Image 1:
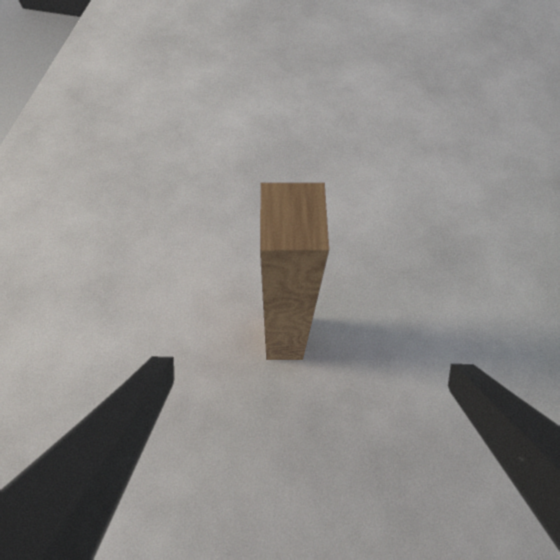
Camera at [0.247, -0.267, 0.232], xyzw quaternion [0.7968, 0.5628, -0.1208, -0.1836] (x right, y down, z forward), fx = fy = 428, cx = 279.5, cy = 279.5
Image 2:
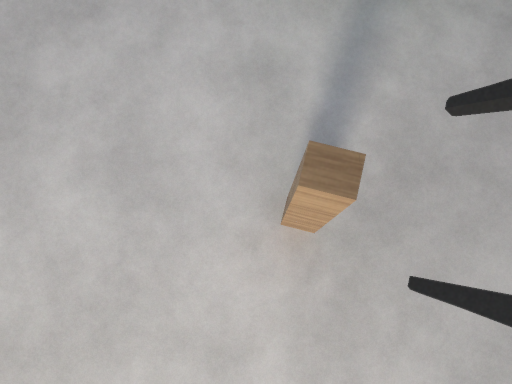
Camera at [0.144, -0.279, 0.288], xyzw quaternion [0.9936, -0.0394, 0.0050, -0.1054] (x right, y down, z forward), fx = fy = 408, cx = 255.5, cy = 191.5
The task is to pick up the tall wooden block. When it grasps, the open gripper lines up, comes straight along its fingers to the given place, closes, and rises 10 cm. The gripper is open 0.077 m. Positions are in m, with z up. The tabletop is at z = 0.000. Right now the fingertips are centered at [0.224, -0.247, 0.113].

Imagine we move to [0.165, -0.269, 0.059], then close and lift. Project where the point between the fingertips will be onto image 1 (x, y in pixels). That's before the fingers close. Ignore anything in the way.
[206, 291]

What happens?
A finger hits the tall wooden block on the way in.
